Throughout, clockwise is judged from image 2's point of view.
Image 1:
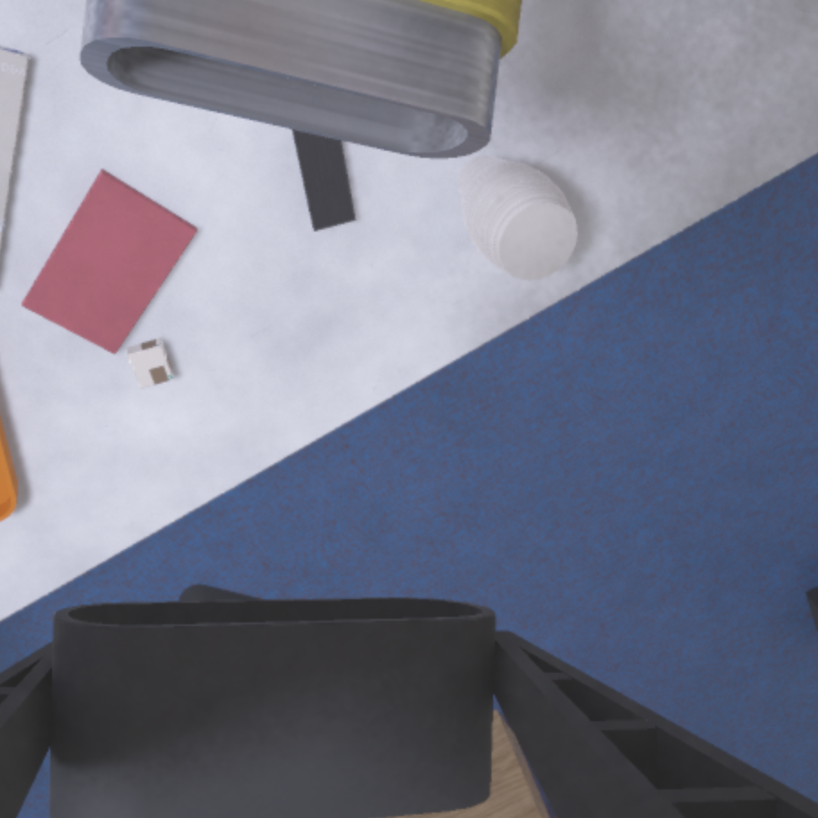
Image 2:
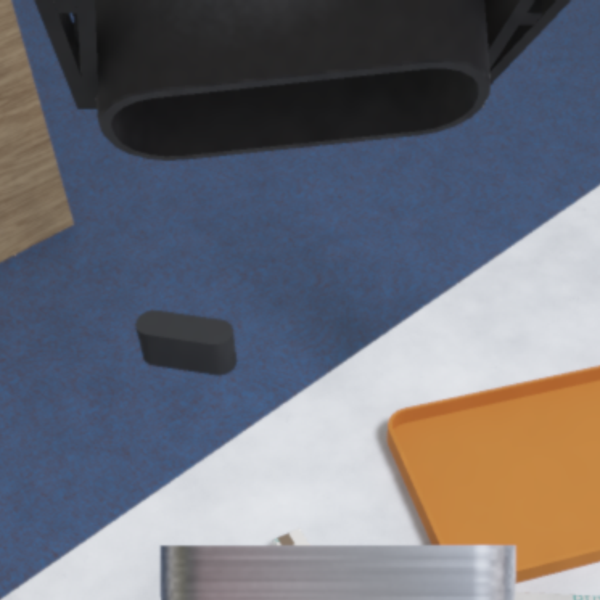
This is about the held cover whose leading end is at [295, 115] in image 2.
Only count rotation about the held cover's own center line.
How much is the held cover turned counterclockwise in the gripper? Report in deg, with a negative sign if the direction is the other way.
17
